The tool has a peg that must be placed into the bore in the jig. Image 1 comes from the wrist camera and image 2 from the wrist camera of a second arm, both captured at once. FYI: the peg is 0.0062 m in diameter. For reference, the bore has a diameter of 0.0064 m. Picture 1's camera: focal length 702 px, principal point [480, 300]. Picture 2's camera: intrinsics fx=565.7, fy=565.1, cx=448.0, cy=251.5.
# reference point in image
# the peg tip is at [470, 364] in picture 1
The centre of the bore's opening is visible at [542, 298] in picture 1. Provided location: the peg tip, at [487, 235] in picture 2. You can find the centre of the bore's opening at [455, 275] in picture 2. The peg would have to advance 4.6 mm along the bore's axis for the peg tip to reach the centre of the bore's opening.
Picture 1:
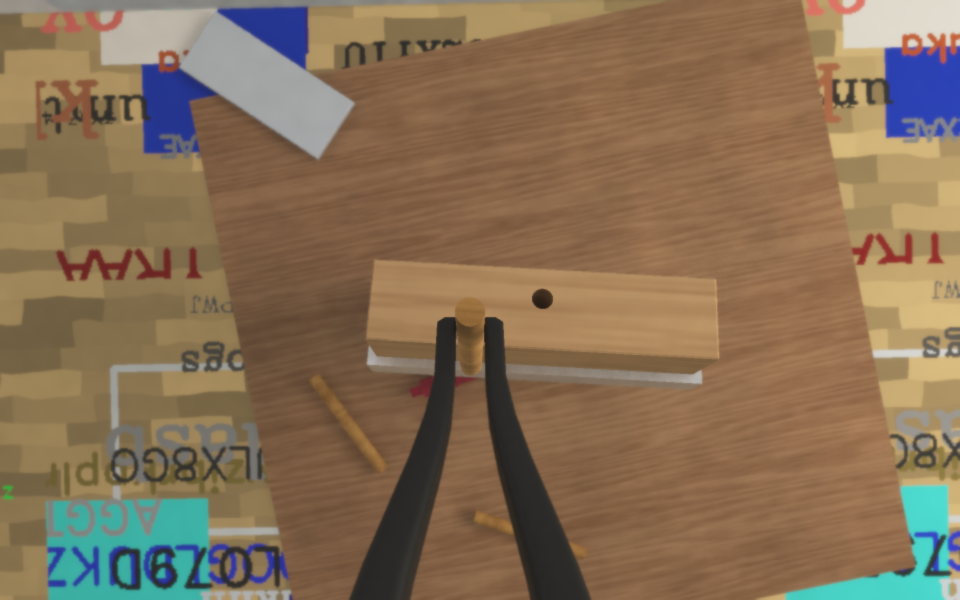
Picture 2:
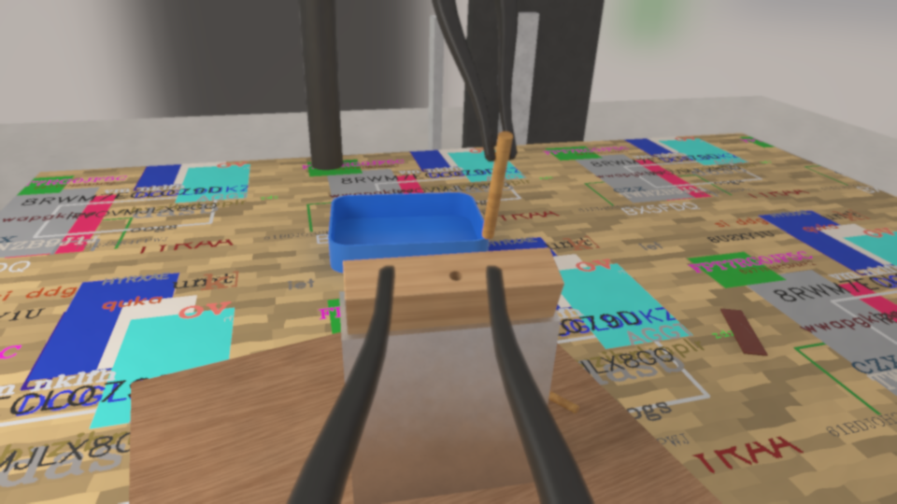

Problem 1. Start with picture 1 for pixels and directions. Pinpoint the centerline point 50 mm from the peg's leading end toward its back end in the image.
[470, 322]
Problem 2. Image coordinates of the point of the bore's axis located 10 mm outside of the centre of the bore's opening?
[545, 289]
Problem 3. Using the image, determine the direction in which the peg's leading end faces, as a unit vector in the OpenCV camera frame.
[-0.01, 0.27, 0.96]
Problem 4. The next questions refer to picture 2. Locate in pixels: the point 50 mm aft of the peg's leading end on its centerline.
[502, 153]
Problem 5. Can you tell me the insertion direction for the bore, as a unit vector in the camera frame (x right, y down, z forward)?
[-0.08, 0.71, 0.70]
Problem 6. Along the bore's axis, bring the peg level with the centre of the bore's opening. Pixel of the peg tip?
[486, 241]
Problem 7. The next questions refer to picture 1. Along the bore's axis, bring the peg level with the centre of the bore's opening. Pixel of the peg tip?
[470, 367]
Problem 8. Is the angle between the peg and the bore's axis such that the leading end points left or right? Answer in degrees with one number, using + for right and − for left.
0
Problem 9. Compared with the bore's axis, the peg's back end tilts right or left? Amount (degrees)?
0°
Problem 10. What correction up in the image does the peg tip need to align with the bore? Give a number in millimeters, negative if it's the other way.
+21.1
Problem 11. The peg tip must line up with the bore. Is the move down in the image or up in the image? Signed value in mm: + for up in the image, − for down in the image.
+21.1
